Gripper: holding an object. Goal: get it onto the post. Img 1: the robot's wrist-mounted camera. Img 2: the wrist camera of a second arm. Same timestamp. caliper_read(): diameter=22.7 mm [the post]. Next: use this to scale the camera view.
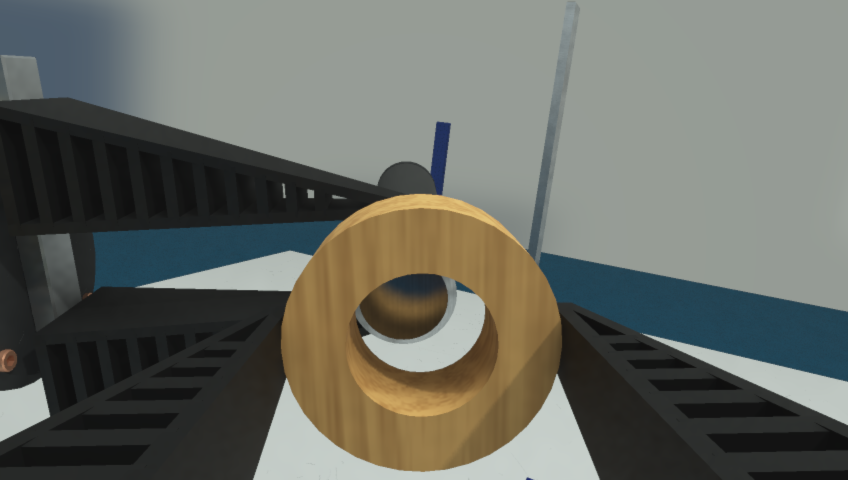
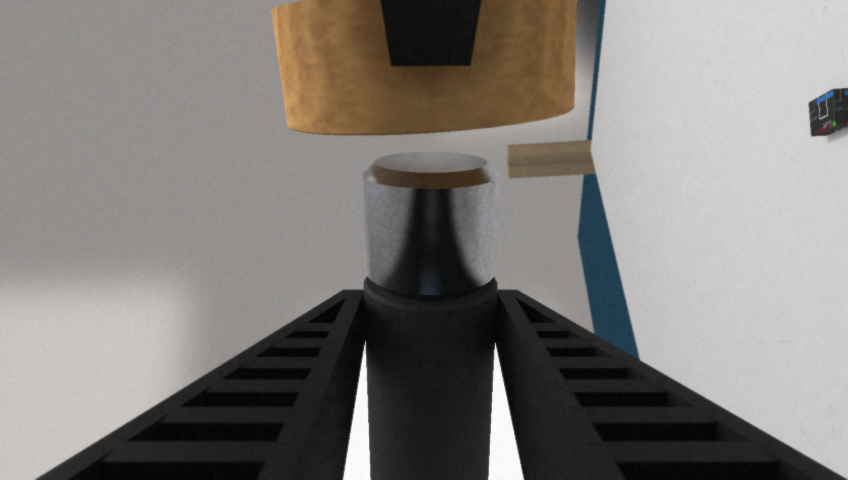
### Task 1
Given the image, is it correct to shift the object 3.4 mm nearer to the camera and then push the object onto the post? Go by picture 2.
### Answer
Not yet. Tilt the object's back end 4° to the right, pivoting on its leading end. Then make that move, and slide it straight on.
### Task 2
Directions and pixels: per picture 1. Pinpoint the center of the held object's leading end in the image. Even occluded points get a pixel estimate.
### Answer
[420, 312]
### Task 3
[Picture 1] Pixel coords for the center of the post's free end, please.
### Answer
[403, 299]
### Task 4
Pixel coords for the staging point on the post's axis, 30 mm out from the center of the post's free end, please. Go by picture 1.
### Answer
[401, 371]
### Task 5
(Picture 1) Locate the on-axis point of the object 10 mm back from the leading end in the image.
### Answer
[421, 331]
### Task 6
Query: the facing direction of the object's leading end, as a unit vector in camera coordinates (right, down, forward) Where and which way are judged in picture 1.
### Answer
[-0.02, -0.21, 0.98]
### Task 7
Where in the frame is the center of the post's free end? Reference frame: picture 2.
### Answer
[430, 161]
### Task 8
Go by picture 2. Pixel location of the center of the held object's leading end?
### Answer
[429, 114]
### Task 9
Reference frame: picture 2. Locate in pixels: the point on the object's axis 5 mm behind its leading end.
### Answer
[428, 83]
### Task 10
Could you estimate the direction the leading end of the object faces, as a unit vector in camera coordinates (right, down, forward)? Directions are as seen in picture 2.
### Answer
[0.07, 0.95, 0.32]
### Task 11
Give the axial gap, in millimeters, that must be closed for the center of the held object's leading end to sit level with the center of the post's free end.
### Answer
7.3 mm
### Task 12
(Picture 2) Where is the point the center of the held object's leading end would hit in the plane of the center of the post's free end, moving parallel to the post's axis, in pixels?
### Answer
[429, 157]
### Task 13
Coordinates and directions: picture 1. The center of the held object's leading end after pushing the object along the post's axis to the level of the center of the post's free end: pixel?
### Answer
[419, 298]
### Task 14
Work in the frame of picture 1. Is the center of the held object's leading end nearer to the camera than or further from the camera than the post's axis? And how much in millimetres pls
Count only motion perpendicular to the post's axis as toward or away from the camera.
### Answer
0.2 mm nearer
